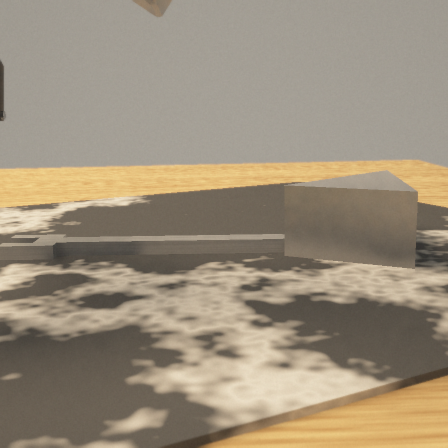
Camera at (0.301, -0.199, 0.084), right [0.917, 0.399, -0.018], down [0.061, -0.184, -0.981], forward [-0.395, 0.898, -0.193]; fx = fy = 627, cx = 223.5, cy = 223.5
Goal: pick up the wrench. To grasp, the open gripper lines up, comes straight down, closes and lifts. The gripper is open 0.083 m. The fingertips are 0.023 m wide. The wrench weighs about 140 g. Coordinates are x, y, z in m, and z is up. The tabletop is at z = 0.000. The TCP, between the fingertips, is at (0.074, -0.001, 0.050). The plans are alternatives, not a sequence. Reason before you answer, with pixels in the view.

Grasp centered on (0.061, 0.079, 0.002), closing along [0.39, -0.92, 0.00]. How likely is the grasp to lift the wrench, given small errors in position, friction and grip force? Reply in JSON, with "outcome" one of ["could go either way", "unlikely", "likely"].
Open fingertips: (11, 267) and (56, 233)
Their height above the table: 0.002 m
Way in: clear.
The fingers overlap it by 0.006 m from their tips.
Width at the pads: 0.028 m
Once gripped, the pads press on it head-on.
Weight: about 140 g
Center of mass: (132, 245), 0.055 m horizontally from the middle of where it's gripped
The pads can hold that.
Answer: {"outcome": "likely"}

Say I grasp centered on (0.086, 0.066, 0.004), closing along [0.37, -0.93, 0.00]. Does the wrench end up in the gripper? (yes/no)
Open fingertips: (32, 274) and (77, 236)
Their height above the table: 0.004 m
Way in: clear.
The fingers overlap it by 0.003 m from their tips.
Width at the pads: 0.030 m
Once gripped, the pads press on it about 5° from head-on.
Weight: about 140 g
Center of mass: (132, 245), 0.040 m horizontally from the middle of where it's gripped
The pads can hold that.
Answer: yes

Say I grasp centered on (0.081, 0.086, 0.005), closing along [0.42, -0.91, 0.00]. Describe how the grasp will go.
Open fingertips: (85, 229) and (54, 261)
Their height above the table: 0.005 m
Way in: clear.
The fingers overlap it by 0.003 m from their tips.
Width at the pads: 0.028 m
Once gripped, the pads press on it head-on.
Weight: about 140 g
Center of mass: (132, 245), 0.038 m horizontally from the middle of where it's gripped
The pads can hold that.
Answer: It's held firmly, and lifts cleanly.

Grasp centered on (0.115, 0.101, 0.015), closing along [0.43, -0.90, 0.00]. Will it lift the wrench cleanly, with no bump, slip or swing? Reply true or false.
Open fingertips: (142, 212) and (126, 241)
Their height above the table: 0.015 m
Way in: clear.
Between the pads: nothing. They close 0.007 m short of it.
Answer: false
